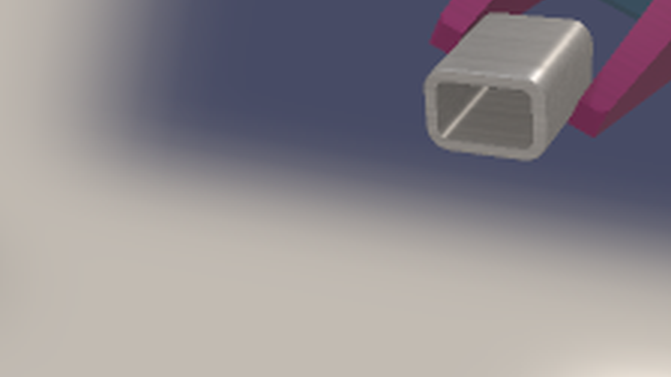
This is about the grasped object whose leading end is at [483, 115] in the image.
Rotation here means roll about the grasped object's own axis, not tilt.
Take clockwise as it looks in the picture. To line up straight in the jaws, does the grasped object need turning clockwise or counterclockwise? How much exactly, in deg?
clockwise, 25°
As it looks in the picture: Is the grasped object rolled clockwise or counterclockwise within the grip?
counterclockwise
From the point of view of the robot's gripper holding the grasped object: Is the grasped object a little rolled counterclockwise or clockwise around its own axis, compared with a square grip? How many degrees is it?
clockwise, 25°
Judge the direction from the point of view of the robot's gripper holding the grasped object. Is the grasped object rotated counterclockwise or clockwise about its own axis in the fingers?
clockwise
